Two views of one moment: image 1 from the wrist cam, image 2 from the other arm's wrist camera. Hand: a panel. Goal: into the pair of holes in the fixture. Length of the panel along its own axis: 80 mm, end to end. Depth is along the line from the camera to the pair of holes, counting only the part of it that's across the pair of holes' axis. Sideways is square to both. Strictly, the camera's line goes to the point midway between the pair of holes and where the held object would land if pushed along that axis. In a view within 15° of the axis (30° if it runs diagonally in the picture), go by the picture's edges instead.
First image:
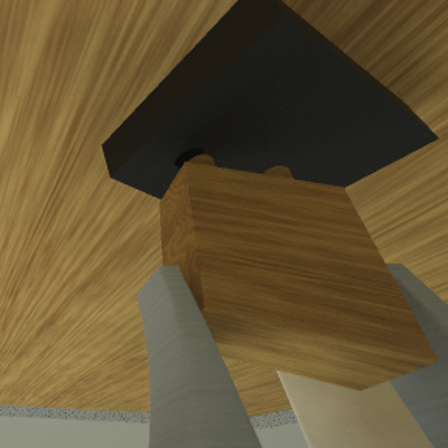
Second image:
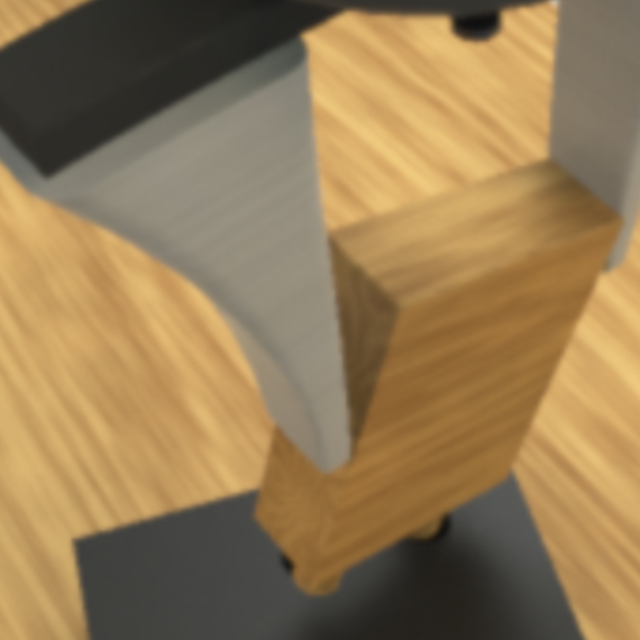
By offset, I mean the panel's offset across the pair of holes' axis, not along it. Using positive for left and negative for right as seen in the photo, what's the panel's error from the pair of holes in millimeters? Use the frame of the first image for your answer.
-6.4 mm

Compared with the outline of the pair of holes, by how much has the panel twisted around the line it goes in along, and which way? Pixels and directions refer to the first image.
Anticlockwise, 24°.

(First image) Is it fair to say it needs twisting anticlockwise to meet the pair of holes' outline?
No

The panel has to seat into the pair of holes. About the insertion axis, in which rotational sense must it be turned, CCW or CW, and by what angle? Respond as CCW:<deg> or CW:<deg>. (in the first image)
CW:24

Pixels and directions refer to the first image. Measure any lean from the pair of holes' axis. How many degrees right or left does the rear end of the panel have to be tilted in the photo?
5° right.

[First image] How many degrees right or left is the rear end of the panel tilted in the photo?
5° left.

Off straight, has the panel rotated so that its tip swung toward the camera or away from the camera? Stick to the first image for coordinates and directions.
Away from the camera
